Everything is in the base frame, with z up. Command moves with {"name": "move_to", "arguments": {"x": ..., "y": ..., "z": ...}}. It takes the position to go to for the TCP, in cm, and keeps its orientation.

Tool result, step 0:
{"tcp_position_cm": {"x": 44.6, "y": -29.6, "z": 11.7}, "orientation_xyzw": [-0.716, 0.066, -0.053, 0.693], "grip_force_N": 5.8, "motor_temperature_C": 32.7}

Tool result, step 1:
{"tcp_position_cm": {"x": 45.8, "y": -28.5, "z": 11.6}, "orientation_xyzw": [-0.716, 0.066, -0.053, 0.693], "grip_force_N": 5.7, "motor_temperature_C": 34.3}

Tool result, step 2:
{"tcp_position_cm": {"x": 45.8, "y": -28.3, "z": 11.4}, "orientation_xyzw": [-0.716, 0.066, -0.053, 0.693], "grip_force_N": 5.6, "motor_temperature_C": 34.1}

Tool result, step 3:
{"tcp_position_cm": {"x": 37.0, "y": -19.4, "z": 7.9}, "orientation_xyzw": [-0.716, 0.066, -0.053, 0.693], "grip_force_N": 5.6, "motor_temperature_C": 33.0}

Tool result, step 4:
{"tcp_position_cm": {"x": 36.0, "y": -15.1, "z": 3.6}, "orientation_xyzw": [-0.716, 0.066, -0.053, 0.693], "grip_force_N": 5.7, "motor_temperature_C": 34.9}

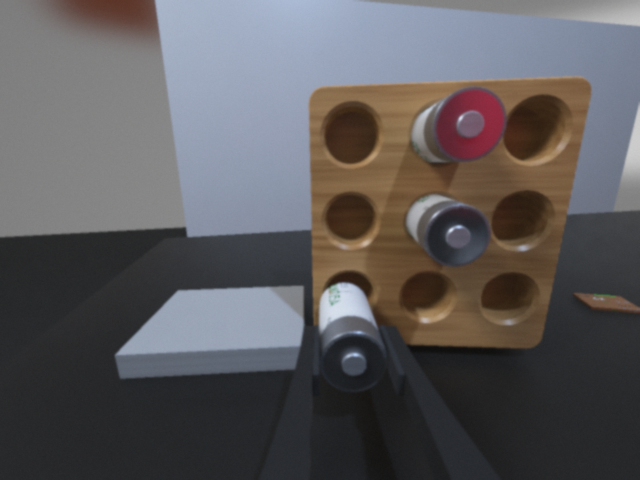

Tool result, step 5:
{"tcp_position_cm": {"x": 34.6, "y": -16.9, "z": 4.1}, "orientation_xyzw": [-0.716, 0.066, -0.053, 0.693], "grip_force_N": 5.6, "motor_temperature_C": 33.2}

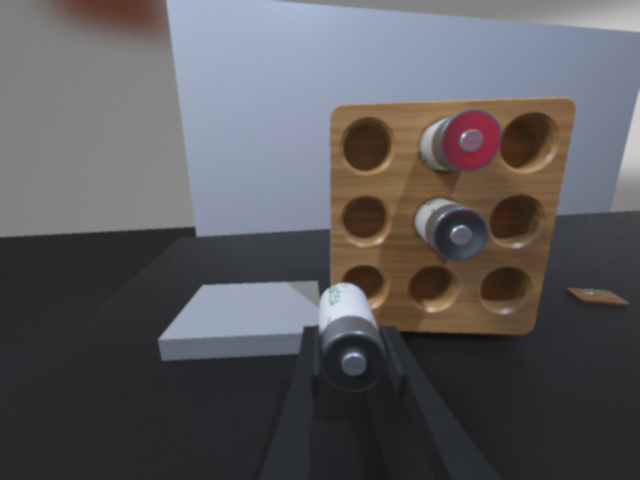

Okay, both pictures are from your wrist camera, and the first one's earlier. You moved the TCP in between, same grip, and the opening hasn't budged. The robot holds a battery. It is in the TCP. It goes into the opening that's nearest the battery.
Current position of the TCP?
{"x": 34.6, "y": -16.9, "z": 4.1}
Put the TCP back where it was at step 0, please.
{"name": "move_to", "arguments": {"x": 44.6, "y": -29.6, "z": 11.7}}
